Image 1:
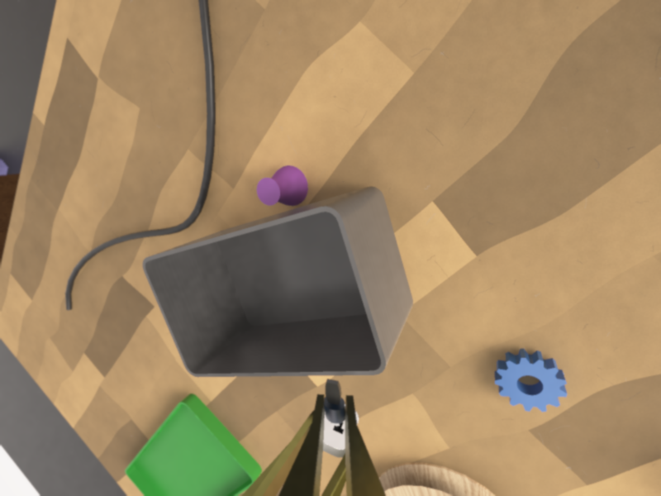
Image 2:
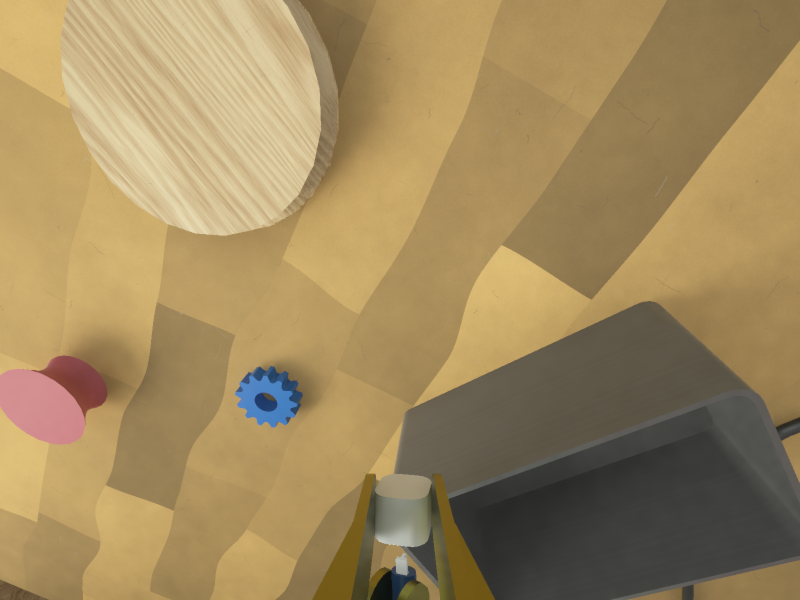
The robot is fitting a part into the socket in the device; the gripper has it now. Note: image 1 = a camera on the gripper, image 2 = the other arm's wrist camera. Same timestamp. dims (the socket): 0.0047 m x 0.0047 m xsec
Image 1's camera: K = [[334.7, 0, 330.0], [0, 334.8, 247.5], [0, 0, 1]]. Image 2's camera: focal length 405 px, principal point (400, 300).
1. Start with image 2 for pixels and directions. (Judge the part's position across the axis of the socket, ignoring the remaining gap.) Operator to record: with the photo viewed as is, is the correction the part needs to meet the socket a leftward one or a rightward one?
Leftward
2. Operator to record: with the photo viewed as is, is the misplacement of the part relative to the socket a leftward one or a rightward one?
Rightward
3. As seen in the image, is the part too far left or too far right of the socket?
Too far right
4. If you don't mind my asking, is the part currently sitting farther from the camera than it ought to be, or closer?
closer
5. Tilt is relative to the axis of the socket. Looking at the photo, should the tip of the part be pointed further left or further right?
It should be pointed further right.
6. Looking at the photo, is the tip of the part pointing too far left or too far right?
It's pointing too far left.
